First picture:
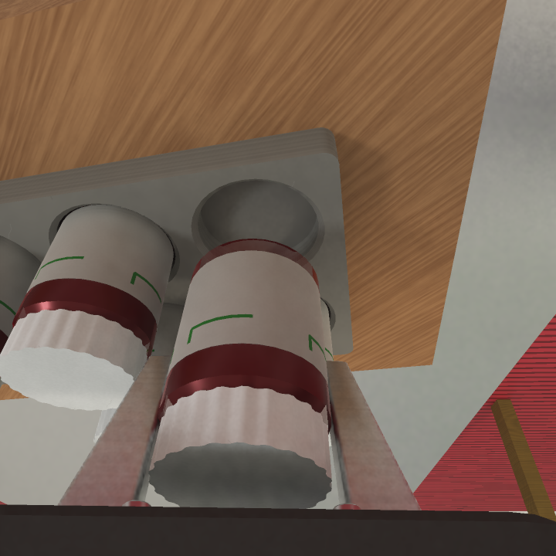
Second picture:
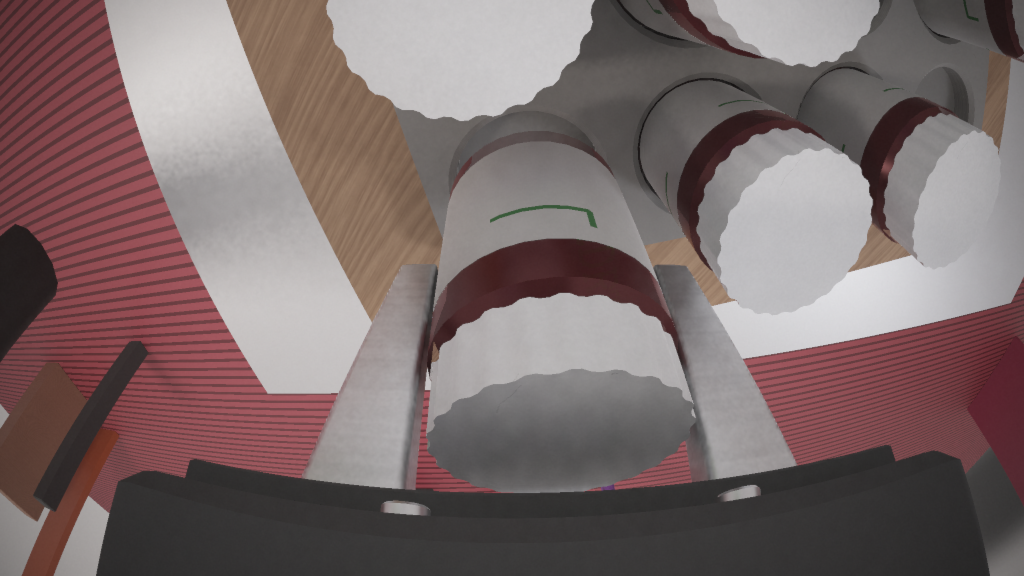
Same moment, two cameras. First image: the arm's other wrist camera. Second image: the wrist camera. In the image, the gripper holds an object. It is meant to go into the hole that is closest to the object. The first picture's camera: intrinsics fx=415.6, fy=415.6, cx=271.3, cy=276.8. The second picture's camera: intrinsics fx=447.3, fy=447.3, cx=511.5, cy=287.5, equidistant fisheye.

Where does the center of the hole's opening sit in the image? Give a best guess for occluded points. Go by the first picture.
(258, 234)
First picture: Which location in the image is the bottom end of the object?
(255, 285)
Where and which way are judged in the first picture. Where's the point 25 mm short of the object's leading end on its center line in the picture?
(251, 345)
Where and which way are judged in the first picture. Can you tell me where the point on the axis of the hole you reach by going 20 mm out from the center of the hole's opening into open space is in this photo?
(256, 276)
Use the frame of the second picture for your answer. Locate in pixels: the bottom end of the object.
(534, 205)
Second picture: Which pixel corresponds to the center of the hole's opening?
(529, 184)
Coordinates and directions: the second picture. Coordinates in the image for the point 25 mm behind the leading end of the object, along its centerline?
(543, 272)
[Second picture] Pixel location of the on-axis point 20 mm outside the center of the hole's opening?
(533, 216)
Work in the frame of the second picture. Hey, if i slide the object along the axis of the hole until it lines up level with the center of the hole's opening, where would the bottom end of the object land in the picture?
(530, 173)
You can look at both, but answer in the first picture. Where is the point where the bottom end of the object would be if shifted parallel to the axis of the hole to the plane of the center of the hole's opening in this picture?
(257, 241)
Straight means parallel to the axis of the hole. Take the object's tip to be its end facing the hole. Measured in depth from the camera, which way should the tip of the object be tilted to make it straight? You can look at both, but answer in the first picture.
Toward the camera
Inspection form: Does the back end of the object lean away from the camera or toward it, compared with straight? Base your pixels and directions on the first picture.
The back end leans 7° toward the camera.
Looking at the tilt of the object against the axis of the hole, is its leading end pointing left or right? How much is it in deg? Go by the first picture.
1° right
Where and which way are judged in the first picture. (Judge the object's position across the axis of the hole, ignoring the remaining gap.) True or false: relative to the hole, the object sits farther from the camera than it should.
True
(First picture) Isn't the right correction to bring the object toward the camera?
Yes
